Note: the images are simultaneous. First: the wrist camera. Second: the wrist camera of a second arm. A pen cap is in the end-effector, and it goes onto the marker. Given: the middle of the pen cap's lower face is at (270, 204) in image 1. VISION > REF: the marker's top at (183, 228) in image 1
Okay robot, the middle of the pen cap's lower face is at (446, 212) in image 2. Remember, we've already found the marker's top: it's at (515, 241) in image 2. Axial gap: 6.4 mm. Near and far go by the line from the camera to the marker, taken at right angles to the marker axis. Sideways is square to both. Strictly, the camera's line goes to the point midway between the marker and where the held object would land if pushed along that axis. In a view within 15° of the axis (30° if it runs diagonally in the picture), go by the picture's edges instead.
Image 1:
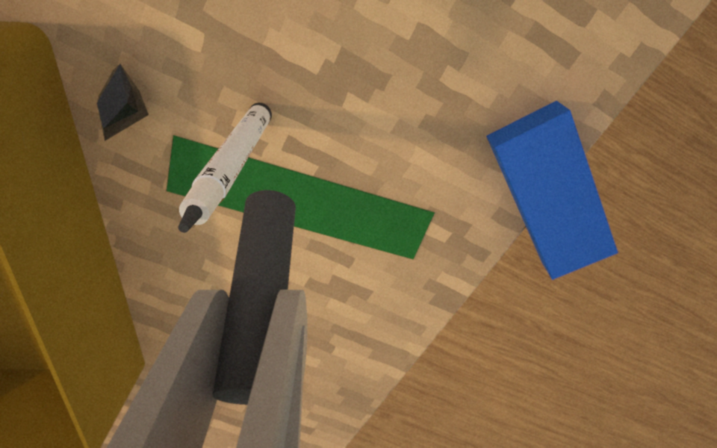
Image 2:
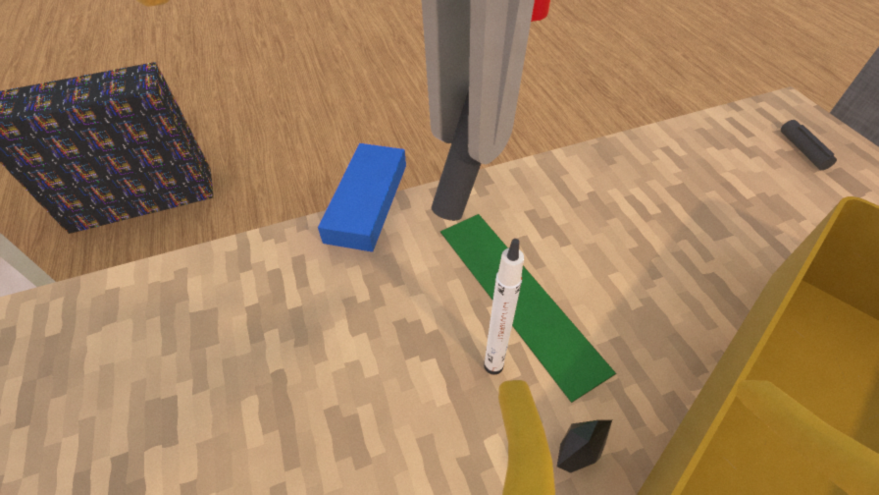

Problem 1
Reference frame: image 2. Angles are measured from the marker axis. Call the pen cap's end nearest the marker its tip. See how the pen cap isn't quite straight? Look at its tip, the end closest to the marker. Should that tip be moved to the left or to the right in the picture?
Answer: Right
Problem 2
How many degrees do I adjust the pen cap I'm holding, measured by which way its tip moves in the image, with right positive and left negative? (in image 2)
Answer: 15°
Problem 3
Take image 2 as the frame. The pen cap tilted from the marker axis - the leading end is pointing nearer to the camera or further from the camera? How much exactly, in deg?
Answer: Nearer, 22°
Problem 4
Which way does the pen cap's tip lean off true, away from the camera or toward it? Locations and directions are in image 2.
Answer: Toward
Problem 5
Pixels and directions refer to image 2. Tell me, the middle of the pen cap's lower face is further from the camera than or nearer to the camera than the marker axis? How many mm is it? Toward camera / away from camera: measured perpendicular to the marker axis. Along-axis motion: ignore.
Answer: Further, 7.1 mm
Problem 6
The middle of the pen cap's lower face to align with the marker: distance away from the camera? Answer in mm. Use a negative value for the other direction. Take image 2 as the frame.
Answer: -7.1
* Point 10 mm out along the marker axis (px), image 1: (171, 246)
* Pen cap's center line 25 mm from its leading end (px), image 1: (259, 287)
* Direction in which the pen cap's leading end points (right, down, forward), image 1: [0.00, -0.83, 0.55]
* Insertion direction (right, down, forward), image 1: [0.00, -0.50, 0.87]
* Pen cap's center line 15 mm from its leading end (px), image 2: (457, 180)
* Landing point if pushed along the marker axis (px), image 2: (446, 222)
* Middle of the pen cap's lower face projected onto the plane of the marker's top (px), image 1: (274, 194)
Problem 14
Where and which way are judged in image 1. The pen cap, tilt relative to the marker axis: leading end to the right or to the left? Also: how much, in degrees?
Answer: Left, 14°
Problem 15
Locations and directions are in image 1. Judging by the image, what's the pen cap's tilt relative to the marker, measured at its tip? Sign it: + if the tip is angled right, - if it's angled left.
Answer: -14°
